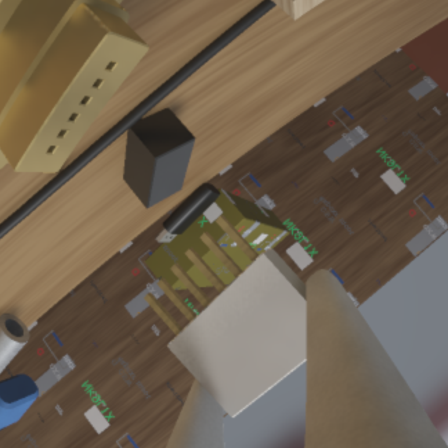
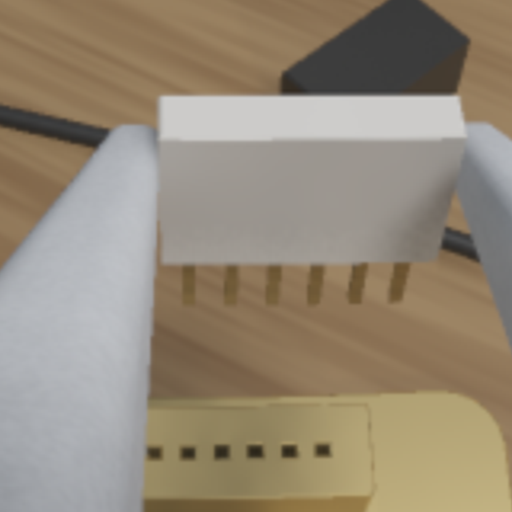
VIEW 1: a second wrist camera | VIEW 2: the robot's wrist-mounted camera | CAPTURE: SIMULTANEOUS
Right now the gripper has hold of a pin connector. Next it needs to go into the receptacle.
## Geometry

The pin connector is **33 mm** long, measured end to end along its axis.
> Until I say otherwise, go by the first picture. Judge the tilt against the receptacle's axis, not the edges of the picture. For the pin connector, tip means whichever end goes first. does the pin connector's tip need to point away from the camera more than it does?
yes
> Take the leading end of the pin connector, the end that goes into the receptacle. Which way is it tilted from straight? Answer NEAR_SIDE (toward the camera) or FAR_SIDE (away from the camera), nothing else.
NEAR_SIDE
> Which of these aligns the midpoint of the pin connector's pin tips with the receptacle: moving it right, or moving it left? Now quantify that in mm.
right, 2.9 mm
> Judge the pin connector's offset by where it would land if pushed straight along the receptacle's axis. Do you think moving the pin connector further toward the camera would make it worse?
No
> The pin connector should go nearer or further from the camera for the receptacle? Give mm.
Nearer, 6.4 mm.
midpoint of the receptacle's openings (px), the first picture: (79, 109)
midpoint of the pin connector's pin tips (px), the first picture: (181, 258)
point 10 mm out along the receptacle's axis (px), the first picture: (101, 137)
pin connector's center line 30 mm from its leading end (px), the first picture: (274, 362)
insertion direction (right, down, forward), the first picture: [-0.63, -0.77, 0.11]
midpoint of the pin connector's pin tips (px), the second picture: (292, 300)
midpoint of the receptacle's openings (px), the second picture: (238, 451)
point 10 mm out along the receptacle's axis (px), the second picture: (240, 427)
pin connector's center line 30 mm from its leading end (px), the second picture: (310, 138)
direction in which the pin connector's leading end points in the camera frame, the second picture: [0.00, 0.76, 0.65]
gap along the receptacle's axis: 42.1 mm
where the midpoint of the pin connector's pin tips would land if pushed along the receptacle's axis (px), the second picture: (274, 424)
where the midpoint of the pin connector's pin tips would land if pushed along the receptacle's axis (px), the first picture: (79, 128)
